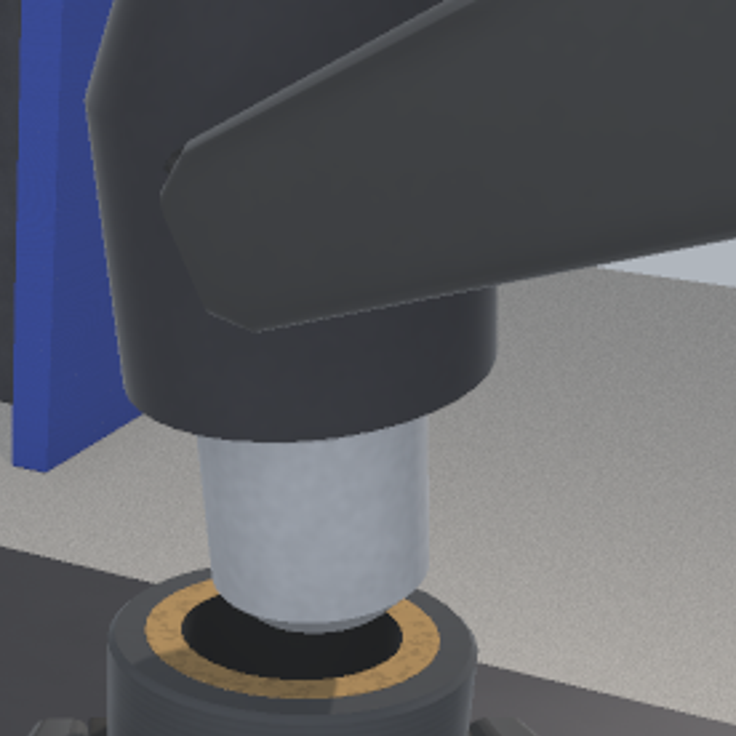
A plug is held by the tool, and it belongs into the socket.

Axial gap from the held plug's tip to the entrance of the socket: 3 mm
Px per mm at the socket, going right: 17.4
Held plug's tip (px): [321, 592]
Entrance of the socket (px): [291, 630]
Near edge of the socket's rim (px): [287, 680]

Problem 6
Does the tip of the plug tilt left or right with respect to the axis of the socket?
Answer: Right

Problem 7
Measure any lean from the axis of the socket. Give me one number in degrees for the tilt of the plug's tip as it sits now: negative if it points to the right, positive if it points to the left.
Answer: -6°

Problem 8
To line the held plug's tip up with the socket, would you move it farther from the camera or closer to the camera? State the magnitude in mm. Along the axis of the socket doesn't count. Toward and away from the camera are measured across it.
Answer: 1 mm farther
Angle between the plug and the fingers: 72°

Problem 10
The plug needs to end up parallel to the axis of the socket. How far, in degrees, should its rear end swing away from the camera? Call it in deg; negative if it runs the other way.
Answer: 8

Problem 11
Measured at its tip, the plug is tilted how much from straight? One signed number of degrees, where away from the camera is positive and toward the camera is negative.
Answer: +8°
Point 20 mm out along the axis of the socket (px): [310, 280]
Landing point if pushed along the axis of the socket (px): [318, 636]
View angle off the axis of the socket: 65°
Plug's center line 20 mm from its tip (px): [299, 244]
